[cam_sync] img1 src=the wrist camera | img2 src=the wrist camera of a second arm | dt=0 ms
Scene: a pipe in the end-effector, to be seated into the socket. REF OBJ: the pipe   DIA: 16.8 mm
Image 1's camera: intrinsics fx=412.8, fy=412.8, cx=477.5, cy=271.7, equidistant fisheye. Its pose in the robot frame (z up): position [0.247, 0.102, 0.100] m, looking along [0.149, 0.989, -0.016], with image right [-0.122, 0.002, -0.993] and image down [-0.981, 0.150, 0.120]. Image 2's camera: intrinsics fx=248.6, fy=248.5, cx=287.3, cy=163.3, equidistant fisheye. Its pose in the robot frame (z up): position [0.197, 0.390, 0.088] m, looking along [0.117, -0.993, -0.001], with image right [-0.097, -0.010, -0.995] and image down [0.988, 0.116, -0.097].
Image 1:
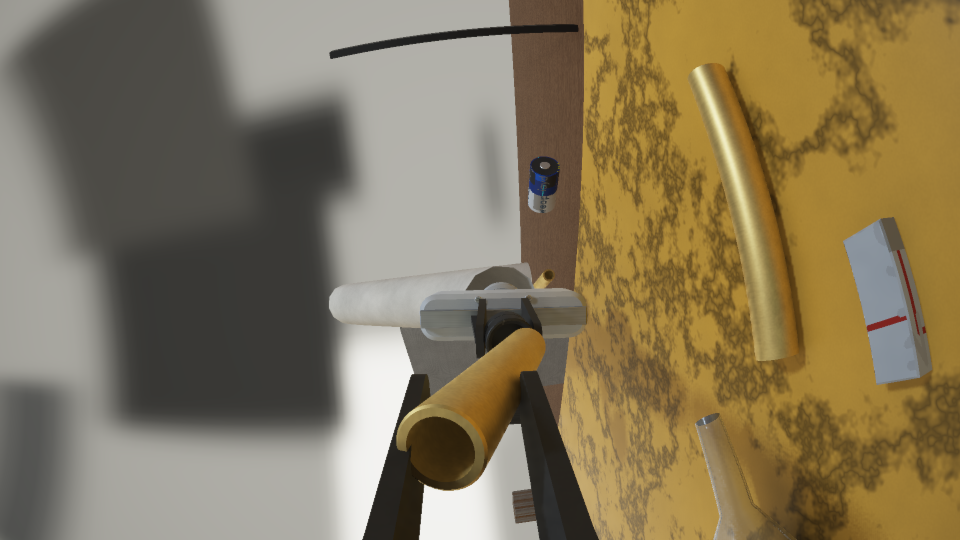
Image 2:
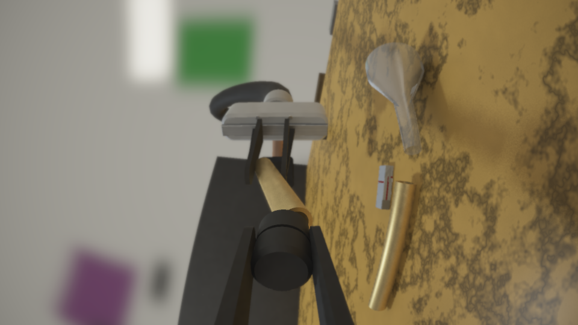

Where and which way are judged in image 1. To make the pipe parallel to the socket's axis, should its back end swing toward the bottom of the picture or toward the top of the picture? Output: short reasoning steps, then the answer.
Tip at (526, 347)
50 mm back along its center line: (504, 373)
If it were straight, that would be at (547, 378)
The difference has a component of 4.8 px toward the top of the picture
At about 3.11 px/mm, that's 4.8 / 3.11 = 1.5 mm
Its back end leans asin(1.5 / 50) = 2° that way, so its tip points toward the bottom of the picture
=> Down
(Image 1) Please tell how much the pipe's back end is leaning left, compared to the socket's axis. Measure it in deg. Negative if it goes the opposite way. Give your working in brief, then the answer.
Tip at (526, 347)
50 mm back along its center line: (504, 373)
If it were straight, that would be at (547, 378)
The difference has a component of 41.9 px left
At about 3.22 px/mm, that's 41.9 / 3.22 = 13.0 mm
Its back end leans asin(13.0 / 50) = 15° that way, so its tip points right
=> 15
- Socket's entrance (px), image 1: (511, 343)
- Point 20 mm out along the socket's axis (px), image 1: (516, 353)
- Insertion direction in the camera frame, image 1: [-0.02, -0.02, 1.00]
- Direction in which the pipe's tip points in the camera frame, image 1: [0.24, 0.01, 0.97]
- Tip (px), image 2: (296, 223)
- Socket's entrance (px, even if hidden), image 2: (284, 231)
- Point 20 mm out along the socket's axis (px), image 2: (285, 211)
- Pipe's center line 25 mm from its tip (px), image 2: (284, 203)
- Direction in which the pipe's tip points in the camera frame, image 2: [0.24, 0.24, -0.94]
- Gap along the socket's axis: 6.7 mm
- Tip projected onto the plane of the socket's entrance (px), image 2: (296, 230)
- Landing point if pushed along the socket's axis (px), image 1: (524, 344)
